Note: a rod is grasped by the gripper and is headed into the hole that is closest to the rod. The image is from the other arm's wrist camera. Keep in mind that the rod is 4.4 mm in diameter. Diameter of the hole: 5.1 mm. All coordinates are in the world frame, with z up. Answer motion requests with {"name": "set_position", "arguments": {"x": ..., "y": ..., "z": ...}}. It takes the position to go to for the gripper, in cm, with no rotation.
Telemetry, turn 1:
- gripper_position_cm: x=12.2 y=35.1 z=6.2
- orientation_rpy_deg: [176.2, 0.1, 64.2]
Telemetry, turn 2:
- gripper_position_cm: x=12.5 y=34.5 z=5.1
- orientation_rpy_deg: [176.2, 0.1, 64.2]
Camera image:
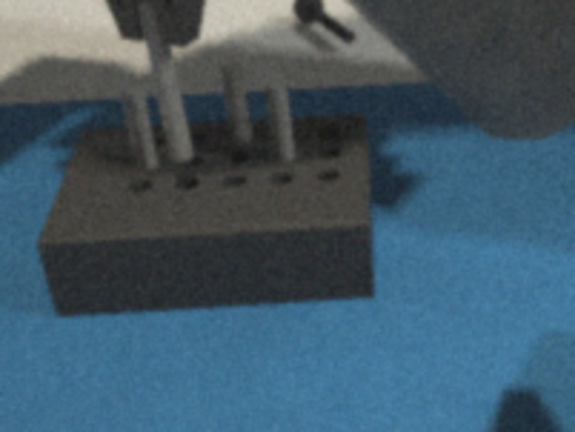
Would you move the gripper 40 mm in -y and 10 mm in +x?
{"name": "set_position", "arguments": {"x": 13.5, "y": 30.5, "z": 5.1}}
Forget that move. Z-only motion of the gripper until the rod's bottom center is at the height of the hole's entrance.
{"name": "set_position", "arguments": {"x": 12.5, "y": 34.5, "z": 4.6}}
